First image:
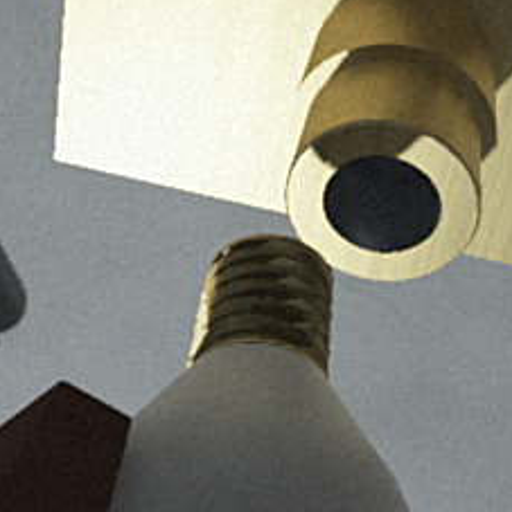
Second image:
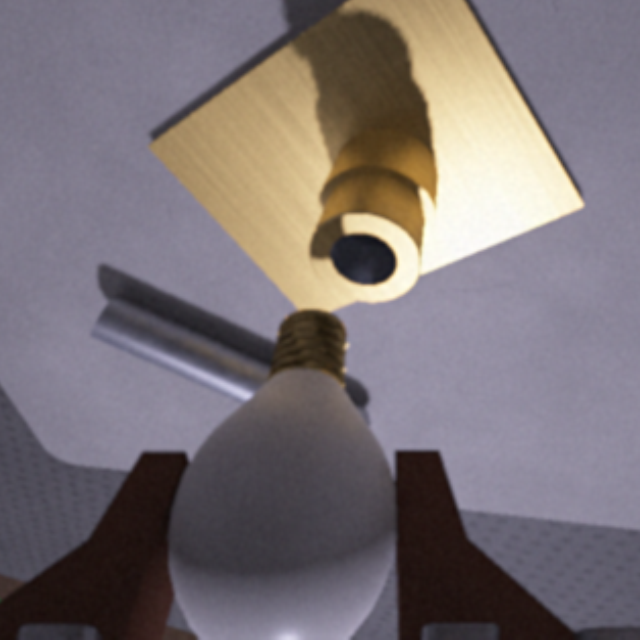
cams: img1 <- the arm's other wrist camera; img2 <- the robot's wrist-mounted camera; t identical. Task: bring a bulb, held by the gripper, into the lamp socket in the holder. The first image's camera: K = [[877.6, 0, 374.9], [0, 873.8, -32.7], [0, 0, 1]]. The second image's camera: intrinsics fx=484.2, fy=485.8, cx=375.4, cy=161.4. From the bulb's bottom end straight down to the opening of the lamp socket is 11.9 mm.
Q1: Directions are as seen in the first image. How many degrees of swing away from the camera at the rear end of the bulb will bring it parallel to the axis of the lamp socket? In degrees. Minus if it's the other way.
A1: -5
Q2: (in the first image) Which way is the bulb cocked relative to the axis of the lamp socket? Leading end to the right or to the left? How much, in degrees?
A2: Left, 7°
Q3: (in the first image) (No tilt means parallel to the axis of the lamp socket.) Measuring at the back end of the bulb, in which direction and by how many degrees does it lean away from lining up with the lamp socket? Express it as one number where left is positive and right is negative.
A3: -7°
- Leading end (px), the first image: (271, 275)
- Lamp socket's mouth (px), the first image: (381, 205)
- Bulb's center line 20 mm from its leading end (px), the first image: (243, 488)
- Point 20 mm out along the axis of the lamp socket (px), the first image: (359, 354)
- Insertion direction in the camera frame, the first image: [0.10, -0.39, 0.92]
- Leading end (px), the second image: (313, 331)
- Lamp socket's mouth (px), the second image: (363, 260)
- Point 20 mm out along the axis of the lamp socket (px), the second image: (340, 349)
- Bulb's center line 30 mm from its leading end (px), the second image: (284, 537)
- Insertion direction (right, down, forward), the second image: [0.15, -0.48, 0.86]
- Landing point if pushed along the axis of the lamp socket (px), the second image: (329, 282)
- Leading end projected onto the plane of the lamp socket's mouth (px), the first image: (294, 196)
